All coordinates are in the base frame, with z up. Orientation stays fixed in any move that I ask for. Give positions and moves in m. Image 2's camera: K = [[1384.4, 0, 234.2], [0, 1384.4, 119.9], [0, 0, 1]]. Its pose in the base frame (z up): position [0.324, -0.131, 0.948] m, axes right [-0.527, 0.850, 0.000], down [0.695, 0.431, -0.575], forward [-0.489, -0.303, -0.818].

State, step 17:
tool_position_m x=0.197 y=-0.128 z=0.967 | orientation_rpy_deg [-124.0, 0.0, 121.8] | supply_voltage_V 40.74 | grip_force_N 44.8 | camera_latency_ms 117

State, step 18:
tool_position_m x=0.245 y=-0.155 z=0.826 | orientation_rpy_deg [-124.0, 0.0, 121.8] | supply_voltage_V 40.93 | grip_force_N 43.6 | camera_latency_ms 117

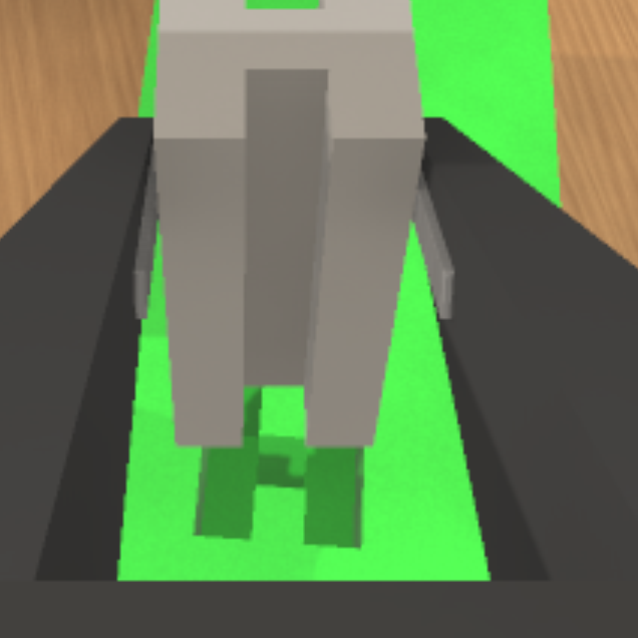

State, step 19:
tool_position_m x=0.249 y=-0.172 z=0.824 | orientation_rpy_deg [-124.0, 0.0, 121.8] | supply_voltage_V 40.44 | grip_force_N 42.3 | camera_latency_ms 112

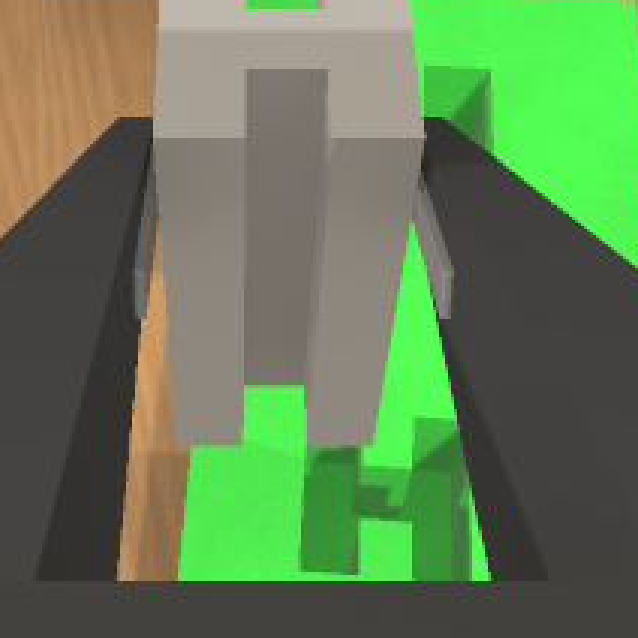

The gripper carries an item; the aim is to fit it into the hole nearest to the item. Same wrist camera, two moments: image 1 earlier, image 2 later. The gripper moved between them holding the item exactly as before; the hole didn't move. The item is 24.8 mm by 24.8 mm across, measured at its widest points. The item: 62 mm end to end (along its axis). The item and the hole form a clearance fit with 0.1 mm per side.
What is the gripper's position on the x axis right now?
0.249
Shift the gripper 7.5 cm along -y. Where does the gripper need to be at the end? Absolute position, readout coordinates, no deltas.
x=0.249 y=-0.247 z=0.824
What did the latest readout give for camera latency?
112 ms
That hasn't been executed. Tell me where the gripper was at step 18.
x=0.245 y=-0.155 z=0.826
